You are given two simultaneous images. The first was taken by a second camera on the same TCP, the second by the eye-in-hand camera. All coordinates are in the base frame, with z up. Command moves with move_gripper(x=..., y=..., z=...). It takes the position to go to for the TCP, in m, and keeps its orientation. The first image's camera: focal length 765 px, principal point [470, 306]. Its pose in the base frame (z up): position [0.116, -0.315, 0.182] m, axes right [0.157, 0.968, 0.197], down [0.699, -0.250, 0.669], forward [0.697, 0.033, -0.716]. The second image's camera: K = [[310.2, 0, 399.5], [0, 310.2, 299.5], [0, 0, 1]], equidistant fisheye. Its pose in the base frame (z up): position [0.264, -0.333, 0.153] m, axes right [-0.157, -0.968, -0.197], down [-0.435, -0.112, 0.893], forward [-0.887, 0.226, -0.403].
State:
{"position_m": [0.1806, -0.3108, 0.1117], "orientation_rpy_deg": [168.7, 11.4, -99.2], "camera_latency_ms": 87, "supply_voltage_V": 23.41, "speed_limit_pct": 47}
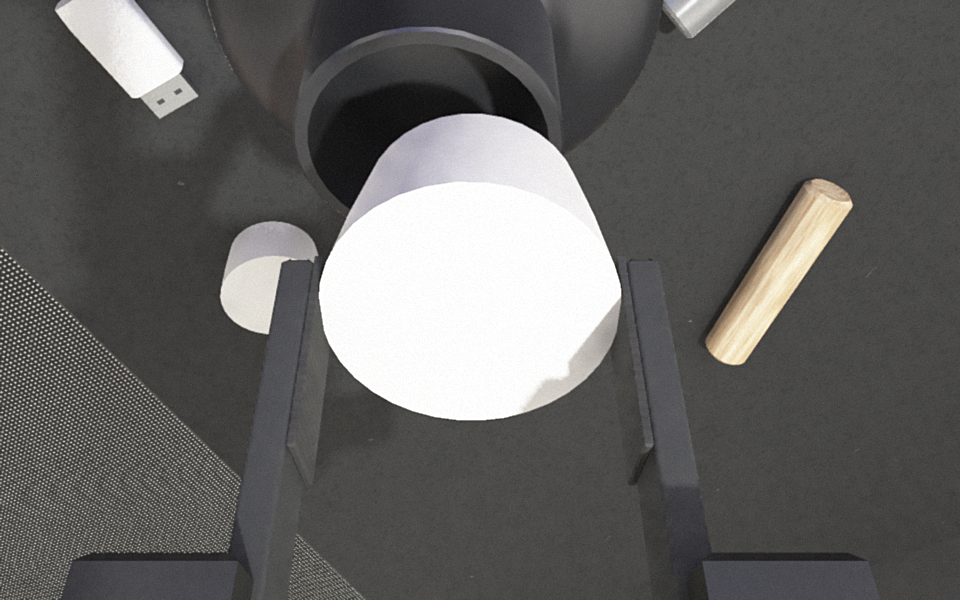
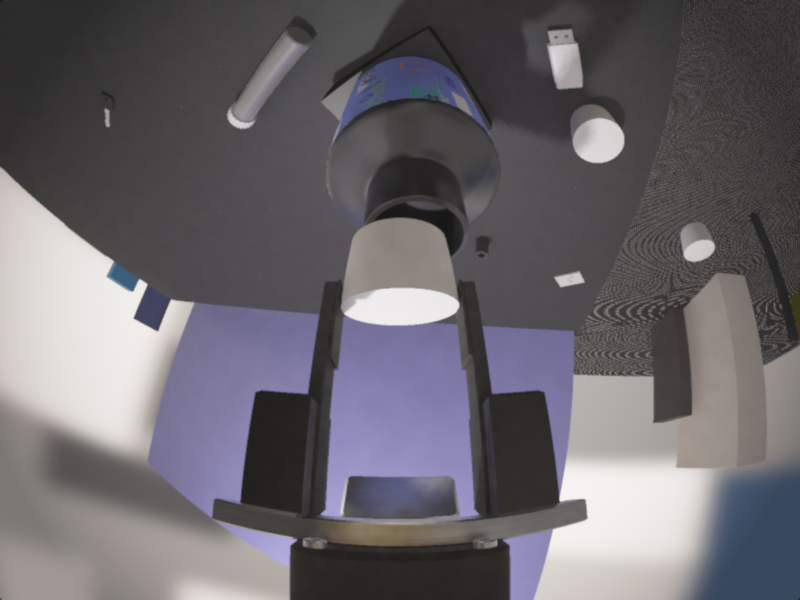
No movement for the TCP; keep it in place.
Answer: move_gripper(x=0.1806, y=-0.3108, z=0.1117)
